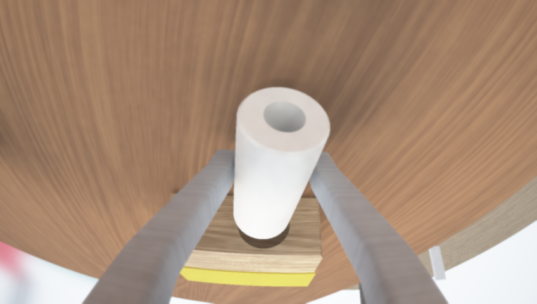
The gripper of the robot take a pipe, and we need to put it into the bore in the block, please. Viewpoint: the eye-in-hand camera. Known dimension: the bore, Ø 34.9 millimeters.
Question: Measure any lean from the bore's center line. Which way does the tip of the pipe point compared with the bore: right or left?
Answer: Left
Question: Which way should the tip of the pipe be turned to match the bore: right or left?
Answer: Right
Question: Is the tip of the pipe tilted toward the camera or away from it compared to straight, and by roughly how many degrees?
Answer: Away from the camera, 3°
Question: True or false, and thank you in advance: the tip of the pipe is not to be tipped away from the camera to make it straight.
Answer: True
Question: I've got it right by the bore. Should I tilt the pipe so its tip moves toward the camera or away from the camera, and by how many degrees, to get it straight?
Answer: Tip toward the camera, 3°
